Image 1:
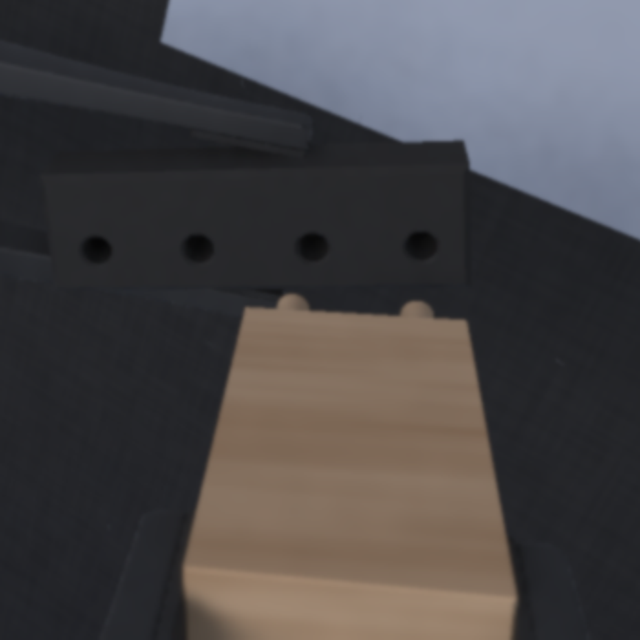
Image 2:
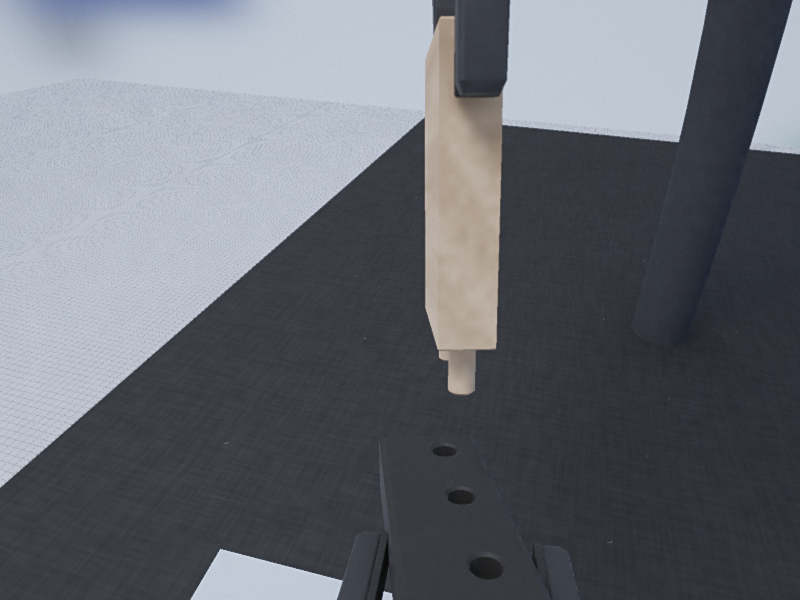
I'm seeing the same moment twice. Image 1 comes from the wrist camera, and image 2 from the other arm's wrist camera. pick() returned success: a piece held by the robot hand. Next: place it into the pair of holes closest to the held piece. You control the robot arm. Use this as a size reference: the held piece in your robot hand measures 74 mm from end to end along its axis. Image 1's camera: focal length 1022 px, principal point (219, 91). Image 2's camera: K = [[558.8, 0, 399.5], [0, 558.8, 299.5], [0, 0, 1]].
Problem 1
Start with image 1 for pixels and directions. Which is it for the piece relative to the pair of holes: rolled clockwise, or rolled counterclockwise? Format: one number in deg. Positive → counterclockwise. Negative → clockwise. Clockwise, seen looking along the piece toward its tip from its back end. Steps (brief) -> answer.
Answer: Across its tip, its midline runs from (277, 306) to (432, 315)
Matched to the pair of holes, that would run from (278, 311) to (432, 310)
So it's rolled about 4° clockwise
Answer: -4
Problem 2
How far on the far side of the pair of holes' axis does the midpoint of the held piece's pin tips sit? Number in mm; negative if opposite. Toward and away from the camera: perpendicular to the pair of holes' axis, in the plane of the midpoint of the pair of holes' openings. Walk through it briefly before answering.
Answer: Image 1: tip at (354, 310), pair of holes at (366, 247)
Image 2: tip at (455, 373), pair of holes at (452, 470)
Let g be the gap along the axis, d the offset away from image 1's camera, and s the offset to the right in image 1
s ≈ -2.1 mm
In image 1 it looks 11.3 mm out along the axis: 0.42 g + 0.91 d + 0.01 s = 11.3
In image 2 it looks 22.1 mm out along the axis: 0.87 g + 0.06 d + 0.49 s = 22.1
Solving: g = 26.6 mm, d = 0.2 mm
Answer: +0.2
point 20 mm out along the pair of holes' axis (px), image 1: (366, 293)
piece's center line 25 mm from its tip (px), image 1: (352, 387)
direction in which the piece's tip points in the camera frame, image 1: [0.14, -0.28, 0.95]
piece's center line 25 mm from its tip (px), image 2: (456, 270)
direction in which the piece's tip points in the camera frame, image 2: [0.01, 0.98, 0.22]
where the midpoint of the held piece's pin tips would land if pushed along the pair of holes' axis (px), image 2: (454, 474)
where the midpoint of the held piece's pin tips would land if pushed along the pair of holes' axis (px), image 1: (356, 248)
